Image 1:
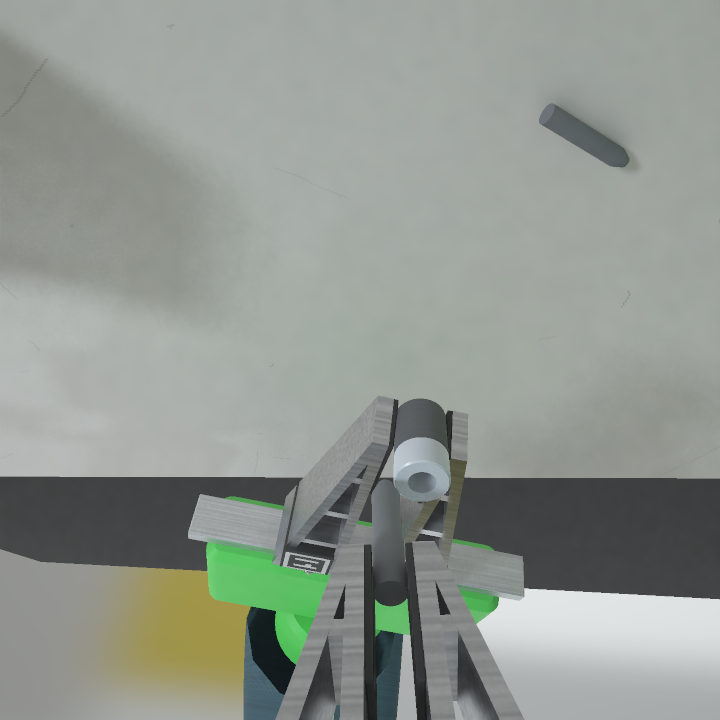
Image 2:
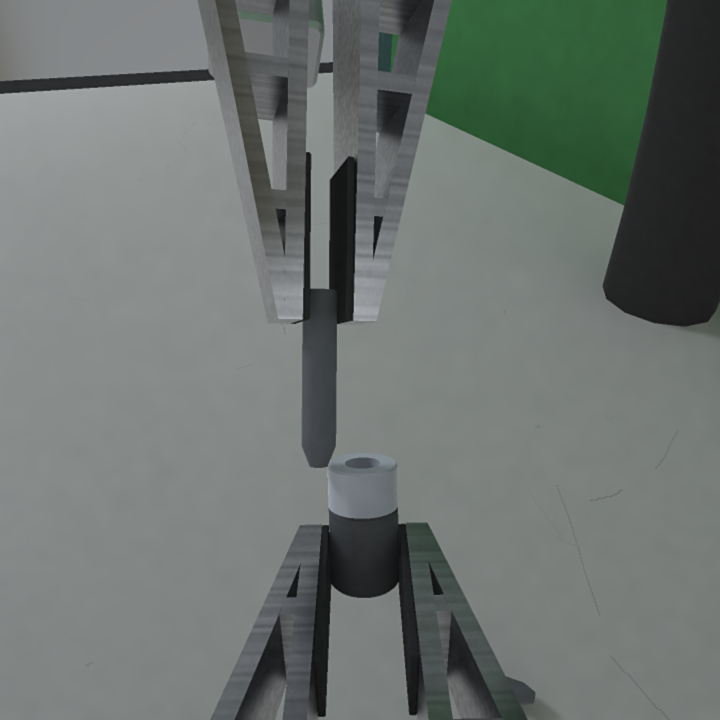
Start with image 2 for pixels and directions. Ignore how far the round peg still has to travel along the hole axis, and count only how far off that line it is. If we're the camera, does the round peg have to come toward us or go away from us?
away from us
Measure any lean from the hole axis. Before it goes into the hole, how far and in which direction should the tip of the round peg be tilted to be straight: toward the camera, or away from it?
8° away from the camera
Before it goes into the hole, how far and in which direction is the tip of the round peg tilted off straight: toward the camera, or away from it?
8° toward the camera
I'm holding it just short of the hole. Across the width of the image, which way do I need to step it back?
To the right.
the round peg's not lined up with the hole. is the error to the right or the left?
to the left
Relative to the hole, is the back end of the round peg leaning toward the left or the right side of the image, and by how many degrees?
Toward the right side, 2 degrees
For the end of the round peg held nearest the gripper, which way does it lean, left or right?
right
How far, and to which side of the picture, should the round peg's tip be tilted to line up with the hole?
2° to the right
